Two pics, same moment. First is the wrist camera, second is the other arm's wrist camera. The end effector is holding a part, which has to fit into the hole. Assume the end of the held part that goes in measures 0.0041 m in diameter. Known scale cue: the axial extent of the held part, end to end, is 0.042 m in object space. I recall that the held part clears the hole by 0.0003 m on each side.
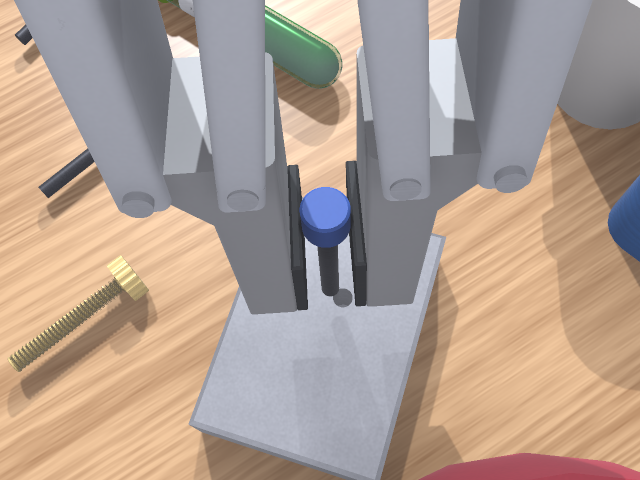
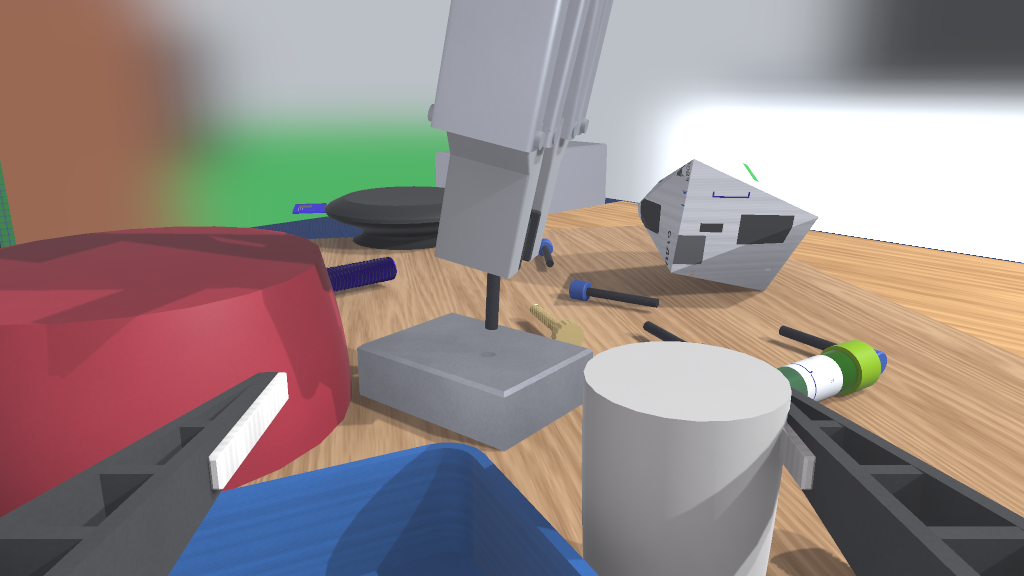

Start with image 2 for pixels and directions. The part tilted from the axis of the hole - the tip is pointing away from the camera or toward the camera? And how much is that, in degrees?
away, 1°
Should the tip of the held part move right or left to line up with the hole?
left
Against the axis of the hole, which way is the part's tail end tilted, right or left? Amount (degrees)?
right, 3°
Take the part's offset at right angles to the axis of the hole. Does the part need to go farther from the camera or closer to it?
Closer to the camera, by 2.6 mm.
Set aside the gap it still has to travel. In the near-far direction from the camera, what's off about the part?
It's too far from the camera.
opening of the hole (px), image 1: (342, 297)
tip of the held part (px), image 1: (330, 288)
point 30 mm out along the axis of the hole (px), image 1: (342, 256)
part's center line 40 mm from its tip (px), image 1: (325, 212)
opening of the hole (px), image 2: (487, 354)
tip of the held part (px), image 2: (491, 327)
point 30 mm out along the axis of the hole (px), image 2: (487, 261)
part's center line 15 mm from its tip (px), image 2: (493, 282)
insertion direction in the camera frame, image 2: [0.00, 0.96, 0.28]
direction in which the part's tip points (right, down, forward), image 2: [-0.05, 0.95, 0.29]
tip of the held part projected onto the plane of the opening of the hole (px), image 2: (491, 351)
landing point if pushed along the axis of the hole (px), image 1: (331, 297)
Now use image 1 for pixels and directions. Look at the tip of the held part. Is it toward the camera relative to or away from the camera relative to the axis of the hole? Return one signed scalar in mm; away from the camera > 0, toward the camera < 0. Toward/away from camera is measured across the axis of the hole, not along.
0.2
